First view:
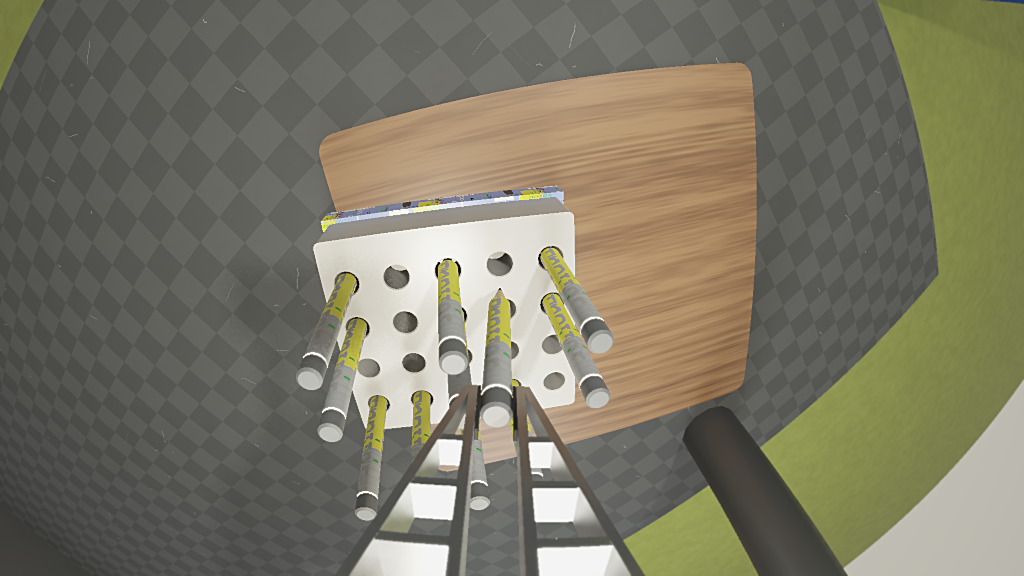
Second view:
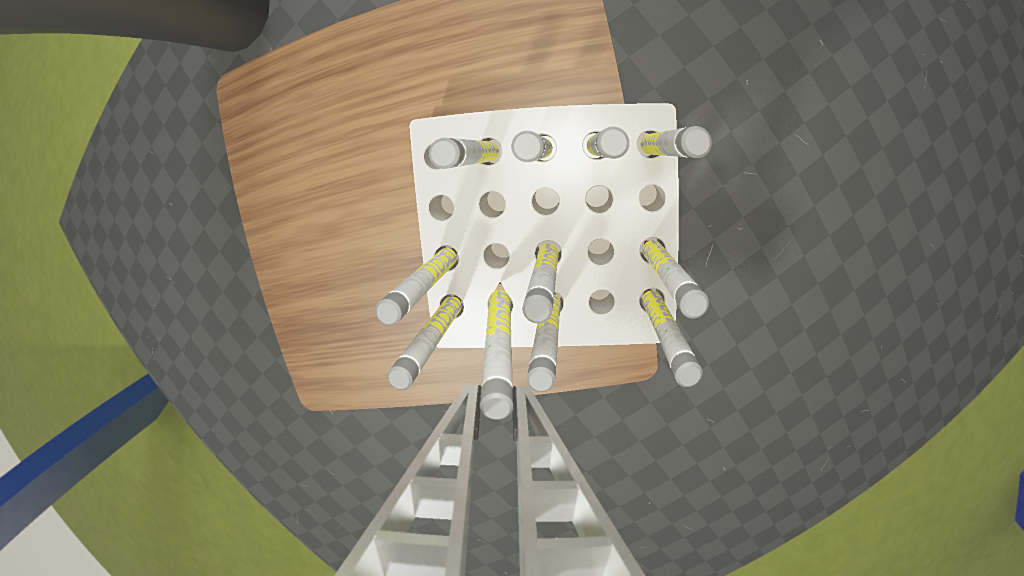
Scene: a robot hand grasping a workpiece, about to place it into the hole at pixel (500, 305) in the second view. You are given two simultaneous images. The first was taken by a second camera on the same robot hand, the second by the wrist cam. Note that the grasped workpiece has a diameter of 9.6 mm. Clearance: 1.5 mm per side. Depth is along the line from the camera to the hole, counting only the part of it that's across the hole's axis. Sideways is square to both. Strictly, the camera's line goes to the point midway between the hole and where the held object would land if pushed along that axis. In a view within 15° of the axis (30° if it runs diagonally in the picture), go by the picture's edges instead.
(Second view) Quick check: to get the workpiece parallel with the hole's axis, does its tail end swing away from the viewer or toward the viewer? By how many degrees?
1 degree toward
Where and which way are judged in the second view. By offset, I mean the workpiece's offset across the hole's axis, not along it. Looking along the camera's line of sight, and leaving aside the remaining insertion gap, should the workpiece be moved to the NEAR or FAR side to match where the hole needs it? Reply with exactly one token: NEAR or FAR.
FAR
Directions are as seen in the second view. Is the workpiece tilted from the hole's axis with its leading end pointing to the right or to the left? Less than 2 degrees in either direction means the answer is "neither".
left
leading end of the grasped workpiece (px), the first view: (499, 288)
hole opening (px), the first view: (499, 264)
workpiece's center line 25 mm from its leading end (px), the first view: (499, 309)
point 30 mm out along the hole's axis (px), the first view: (508, 291)
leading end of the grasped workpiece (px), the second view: (500, 282)
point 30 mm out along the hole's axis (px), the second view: (490, 328)
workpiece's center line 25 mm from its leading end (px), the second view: (499, 303)
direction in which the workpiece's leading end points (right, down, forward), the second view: [-0.01, -0.36, 0.93]
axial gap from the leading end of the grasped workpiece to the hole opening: 1 mm
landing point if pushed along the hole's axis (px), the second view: (500, 282)
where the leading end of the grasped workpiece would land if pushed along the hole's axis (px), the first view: (499, 287)
